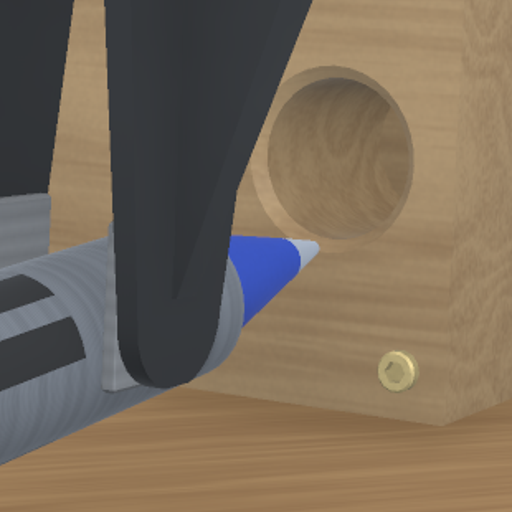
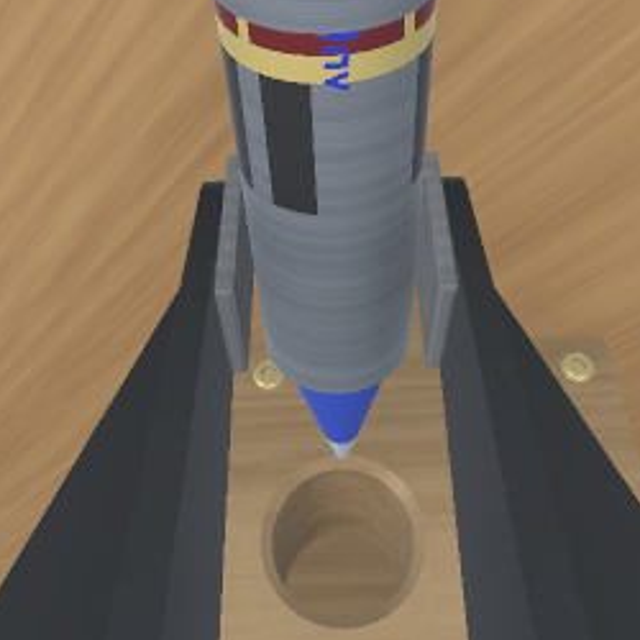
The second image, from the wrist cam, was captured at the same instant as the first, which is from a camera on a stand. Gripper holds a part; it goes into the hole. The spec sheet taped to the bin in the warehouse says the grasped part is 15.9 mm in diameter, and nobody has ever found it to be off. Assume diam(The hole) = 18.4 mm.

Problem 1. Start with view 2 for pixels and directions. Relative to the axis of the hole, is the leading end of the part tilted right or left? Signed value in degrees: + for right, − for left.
1

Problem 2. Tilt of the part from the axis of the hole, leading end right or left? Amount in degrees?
Right, 1°

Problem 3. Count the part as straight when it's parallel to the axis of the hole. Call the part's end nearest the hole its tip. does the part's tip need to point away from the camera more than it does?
yes

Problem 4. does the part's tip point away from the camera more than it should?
no

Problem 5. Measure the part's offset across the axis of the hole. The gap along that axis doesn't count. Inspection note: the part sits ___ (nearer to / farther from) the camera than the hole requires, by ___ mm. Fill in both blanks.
Farther from, 10 mm
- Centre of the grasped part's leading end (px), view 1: [313, 247]
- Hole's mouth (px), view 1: [330, 159]
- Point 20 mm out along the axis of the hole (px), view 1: [233, 169]
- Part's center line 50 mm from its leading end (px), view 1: [32, 352]
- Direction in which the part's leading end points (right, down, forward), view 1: [0.38, -0.09, 0.92]
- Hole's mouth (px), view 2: [343, 535]
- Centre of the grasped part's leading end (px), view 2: [342, 452]
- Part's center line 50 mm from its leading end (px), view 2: [332, 175]
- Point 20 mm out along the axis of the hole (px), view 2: [343, 476]
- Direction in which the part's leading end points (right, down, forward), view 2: [0.02, 0.72, 0.69]
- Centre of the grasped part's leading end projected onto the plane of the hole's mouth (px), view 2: [342, 460]
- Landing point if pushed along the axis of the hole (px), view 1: [325, 245]

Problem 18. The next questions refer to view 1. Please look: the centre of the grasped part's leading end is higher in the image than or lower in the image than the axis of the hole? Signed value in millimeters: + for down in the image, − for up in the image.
10

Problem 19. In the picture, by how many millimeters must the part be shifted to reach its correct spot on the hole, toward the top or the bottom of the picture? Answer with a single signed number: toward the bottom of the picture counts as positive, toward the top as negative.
-10 mm
